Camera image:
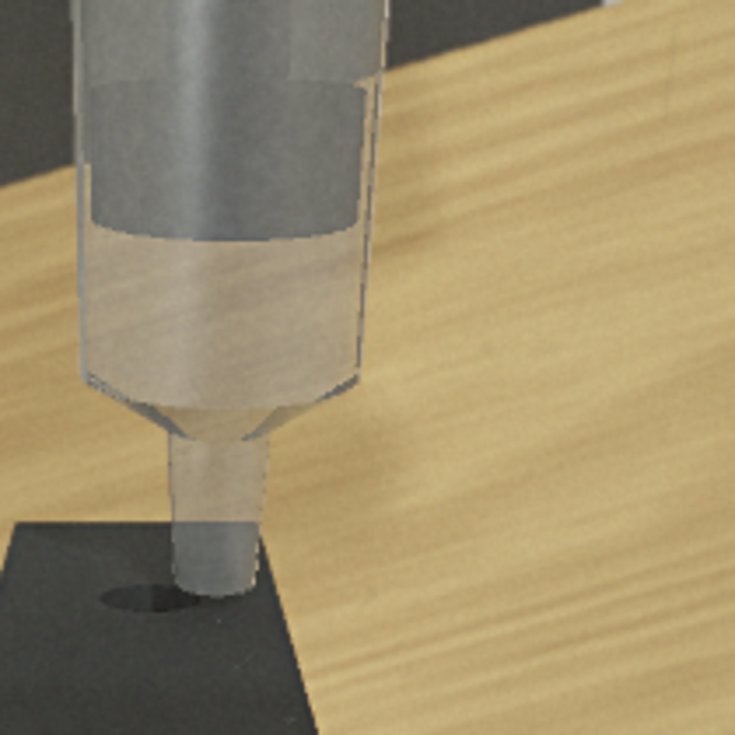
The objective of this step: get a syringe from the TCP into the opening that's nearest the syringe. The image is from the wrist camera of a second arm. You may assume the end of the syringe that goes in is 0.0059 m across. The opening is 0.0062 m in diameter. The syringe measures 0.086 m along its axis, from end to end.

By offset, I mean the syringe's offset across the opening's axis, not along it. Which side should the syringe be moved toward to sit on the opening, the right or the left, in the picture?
left

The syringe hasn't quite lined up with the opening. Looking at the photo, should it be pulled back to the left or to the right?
It should be pulled back to the left.

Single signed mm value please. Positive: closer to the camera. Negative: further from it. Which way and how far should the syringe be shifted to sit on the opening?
-2.6

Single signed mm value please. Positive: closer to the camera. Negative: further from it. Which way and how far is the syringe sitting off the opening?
2.6

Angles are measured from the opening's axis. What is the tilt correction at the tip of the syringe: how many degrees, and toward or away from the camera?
5.2° toward the camera

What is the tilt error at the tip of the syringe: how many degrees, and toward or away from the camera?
5.2° away from the camera
